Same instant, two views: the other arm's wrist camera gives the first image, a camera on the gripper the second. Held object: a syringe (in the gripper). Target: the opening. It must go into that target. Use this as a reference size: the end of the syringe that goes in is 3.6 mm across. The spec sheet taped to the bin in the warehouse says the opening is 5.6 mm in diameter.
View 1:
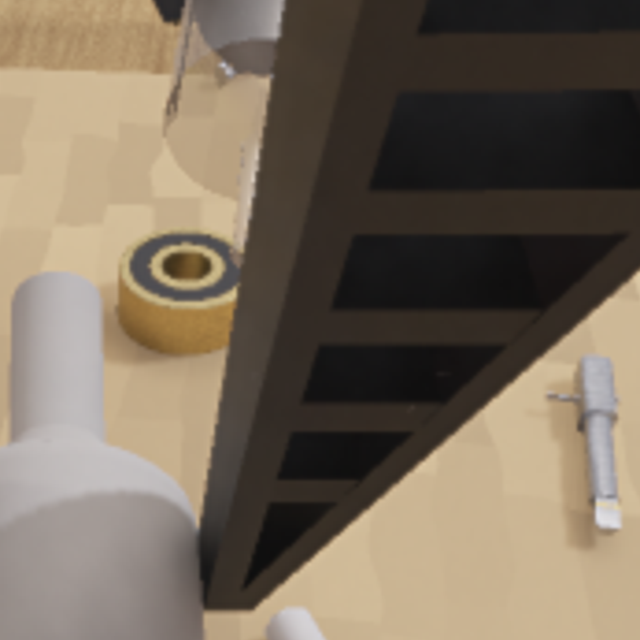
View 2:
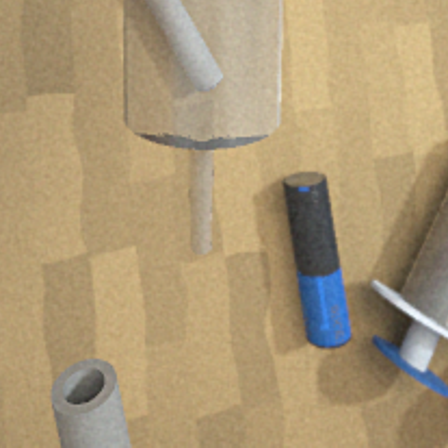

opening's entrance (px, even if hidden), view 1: [56, 303]
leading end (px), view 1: [245, 258]
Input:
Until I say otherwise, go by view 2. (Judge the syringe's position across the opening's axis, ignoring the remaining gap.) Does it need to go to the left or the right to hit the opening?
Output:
left
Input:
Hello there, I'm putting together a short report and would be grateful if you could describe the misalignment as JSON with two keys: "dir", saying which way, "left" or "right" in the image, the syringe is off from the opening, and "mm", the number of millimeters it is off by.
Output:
{"dir": "right", "mm": 18.8}
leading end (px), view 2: [200, 248]
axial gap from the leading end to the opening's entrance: 9.7 mm
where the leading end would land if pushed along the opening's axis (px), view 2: [211, 310]
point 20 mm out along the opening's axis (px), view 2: [54, 244]
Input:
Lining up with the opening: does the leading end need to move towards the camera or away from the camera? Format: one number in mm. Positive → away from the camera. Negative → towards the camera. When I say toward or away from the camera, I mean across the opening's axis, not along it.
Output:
-6.5
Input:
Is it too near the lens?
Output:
No
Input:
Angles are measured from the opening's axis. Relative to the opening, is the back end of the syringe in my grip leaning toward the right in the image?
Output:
Yes
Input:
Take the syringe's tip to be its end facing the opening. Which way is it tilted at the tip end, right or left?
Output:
left
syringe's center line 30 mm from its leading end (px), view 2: [202, 40]
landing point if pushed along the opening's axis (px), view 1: [253, 330]
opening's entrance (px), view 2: [83, 385]
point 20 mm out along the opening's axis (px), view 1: [56, 158]
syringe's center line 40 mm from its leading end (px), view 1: [276, 7]
